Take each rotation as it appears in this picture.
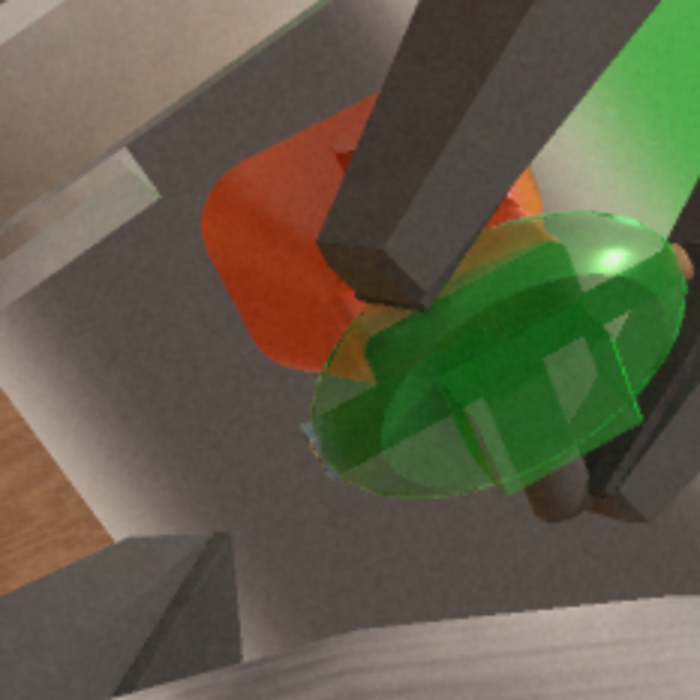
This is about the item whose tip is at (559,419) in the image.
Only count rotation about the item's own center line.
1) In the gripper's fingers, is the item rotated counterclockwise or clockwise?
clockwise
